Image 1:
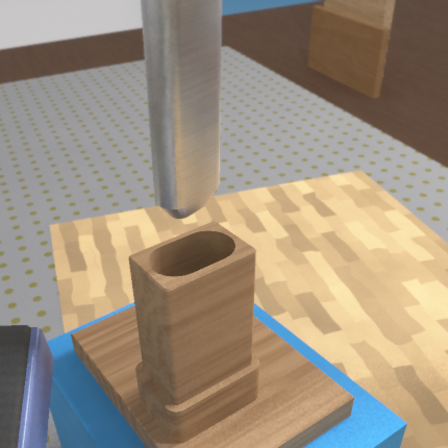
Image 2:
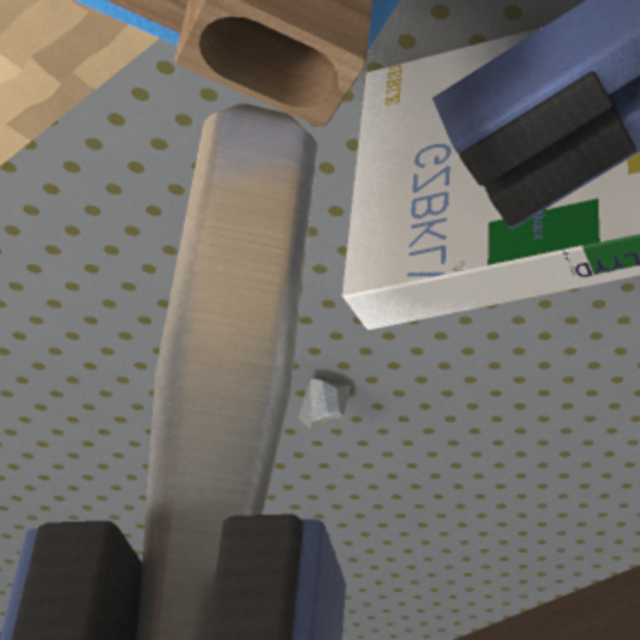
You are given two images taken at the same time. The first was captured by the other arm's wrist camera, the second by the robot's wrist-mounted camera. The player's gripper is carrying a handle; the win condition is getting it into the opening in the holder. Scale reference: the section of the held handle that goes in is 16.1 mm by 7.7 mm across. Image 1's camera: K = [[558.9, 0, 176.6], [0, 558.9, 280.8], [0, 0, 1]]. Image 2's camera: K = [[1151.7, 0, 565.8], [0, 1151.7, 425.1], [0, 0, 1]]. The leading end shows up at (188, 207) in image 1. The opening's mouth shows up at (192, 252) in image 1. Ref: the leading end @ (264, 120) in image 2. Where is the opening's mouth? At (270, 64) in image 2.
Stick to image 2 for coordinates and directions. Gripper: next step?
Tilt the handle's back end 2° away from the camera, pivoting on its leading end. Twist it 14° clockwise, as seen from its back end. Then slide it straight in.
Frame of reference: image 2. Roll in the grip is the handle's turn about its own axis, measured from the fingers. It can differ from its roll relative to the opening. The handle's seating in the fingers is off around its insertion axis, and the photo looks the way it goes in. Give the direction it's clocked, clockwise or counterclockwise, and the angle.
clockwise, 20°
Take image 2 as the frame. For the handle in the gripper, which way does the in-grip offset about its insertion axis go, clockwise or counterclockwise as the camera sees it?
clockwise
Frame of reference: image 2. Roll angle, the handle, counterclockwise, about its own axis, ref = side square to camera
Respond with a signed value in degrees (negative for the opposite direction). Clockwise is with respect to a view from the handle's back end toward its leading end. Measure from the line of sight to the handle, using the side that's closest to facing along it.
-1
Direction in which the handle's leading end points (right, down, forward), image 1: [0.04, 0.77, 0.63]
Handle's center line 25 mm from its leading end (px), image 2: (244, 248)
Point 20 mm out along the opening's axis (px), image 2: (253, 160)
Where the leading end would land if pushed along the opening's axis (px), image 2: (273, 65)
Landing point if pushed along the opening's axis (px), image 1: (190, 253)
